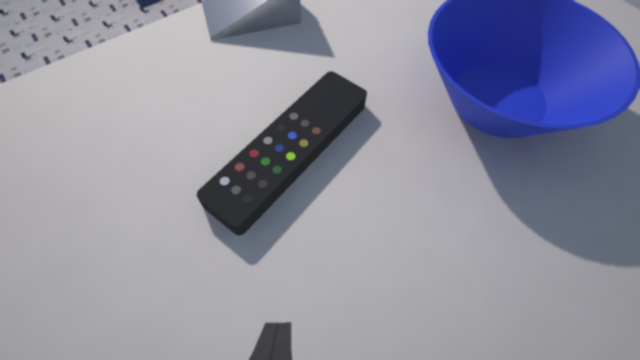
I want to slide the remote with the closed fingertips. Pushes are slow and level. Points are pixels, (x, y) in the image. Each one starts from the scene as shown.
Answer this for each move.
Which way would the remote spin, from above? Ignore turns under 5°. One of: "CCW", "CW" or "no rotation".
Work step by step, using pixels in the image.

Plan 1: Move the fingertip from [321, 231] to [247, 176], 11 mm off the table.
Center of mass: [289, 145]
Looking along the push, its line passes 45 mm left of the center of mass.
Pushing on the left turns it clockwise.
Answer: CW

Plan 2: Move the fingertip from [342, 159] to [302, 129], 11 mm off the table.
Center of mass: [289, 145]
Looking along the push, its line passes 18 mm right of the center of mass.
Pushing on the right turns it counterclockwise.
Answer: CCW
